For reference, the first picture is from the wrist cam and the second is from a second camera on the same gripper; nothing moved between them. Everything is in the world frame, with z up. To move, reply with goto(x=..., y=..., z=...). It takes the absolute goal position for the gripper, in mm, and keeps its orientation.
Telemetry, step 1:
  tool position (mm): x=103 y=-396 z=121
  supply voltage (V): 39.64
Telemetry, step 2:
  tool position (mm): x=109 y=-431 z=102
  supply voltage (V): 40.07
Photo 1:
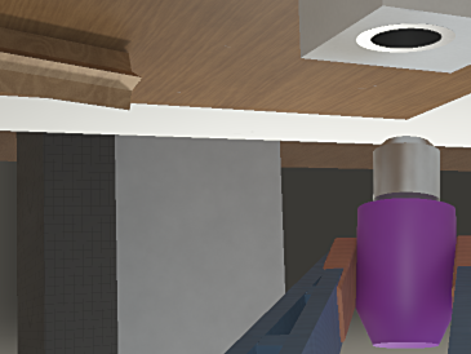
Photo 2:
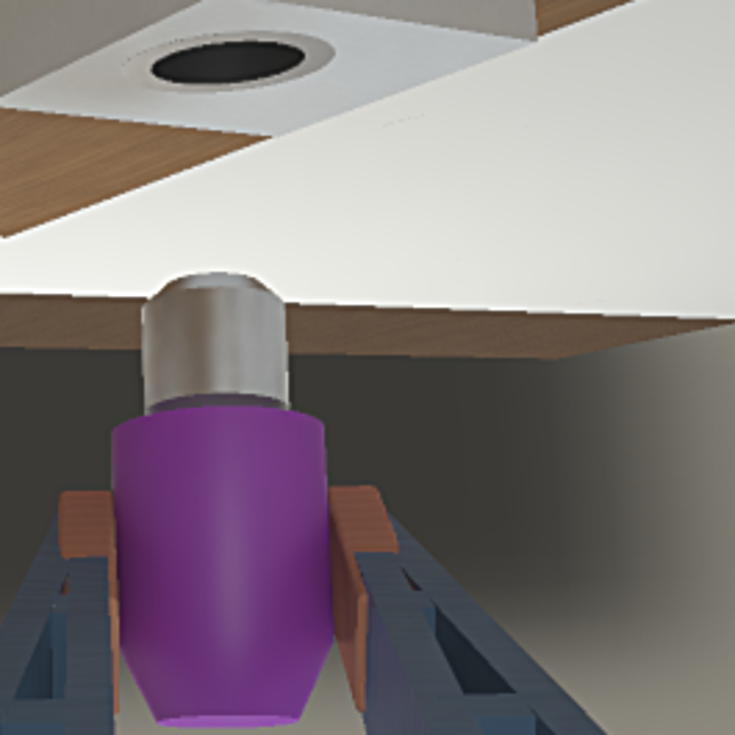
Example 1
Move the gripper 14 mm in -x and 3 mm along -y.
goto(x=95, y=-434, z=102)
